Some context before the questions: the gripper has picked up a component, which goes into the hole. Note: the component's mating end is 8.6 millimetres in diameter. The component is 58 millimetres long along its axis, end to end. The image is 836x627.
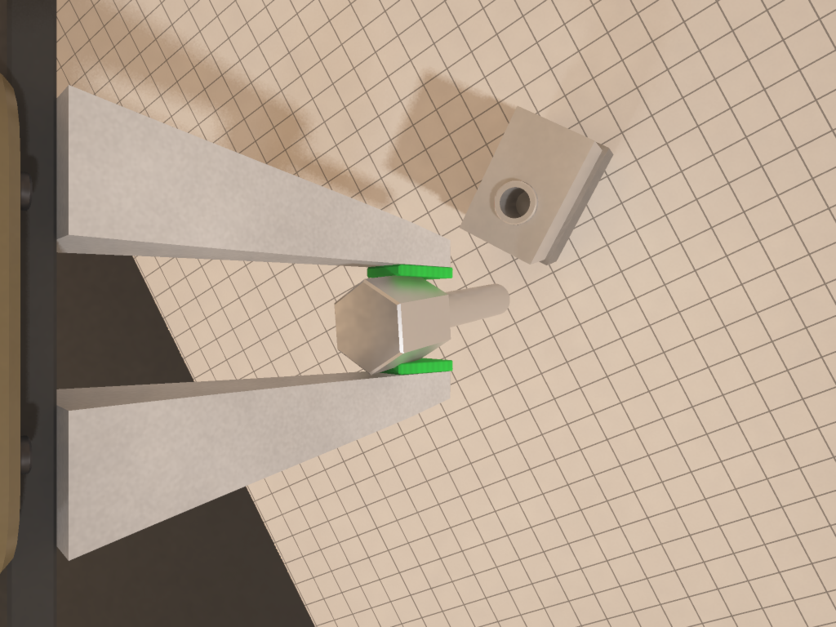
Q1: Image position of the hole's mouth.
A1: x=514, y=202
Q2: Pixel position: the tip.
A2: x=497, y=298
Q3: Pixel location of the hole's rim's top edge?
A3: x=515, y=187
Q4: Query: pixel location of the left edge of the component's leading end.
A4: x=486, y=298
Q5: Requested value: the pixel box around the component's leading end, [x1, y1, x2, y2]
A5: [486, 287, 508, 310]
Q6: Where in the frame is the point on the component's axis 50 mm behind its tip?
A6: x=390, y=322
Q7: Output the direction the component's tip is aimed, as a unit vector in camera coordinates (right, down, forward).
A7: [0.56, -0.12, 0.82]
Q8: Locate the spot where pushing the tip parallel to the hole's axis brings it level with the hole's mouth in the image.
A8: x=507, y=293
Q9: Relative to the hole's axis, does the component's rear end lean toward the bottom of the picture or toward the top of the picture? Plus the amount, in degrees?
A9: 0°
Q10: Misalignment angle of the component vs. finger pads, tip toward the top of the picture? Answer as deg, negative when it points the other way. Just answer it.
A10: 7
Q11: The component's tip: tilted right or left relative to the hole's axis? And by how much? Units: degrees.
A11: Right, 13°
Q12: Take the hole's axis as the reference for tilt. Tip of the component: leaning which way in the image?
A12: Right
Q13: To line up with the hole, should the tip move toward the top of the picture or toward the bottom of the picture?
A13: Up
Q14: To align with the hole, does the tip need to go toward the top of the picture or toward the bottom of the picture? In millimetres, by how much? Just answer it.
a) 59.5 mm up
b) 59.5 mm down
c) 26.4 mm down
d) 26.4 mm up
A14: d
